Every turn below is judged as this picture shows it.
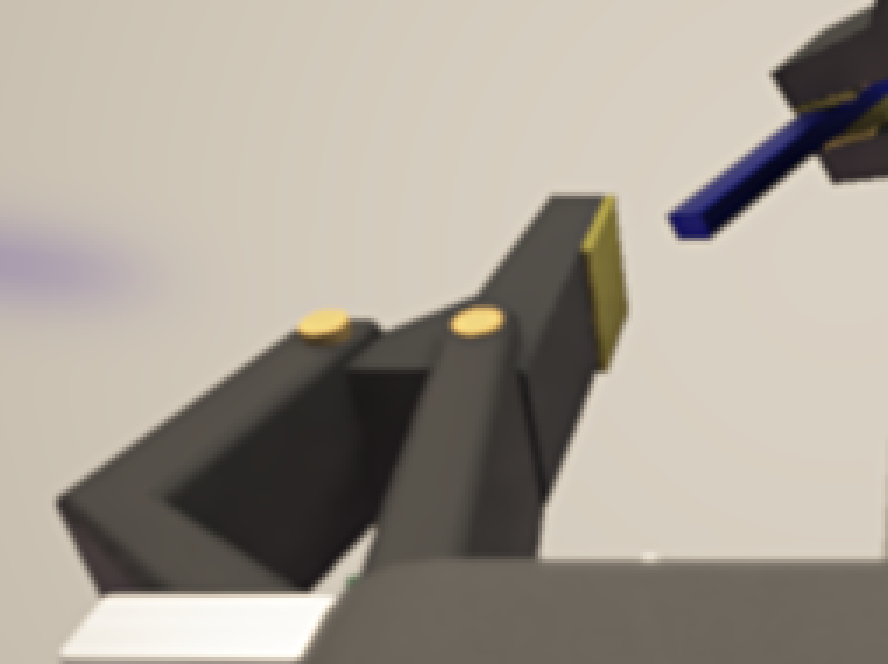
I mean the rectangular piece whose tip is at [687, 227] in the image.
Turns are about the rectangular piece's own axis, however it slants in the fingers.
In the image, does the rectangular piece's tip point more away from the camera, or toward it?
toward
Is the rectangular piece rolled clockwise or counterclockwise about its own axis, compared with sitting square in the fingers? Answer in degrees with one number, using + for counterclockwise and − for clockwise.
-6
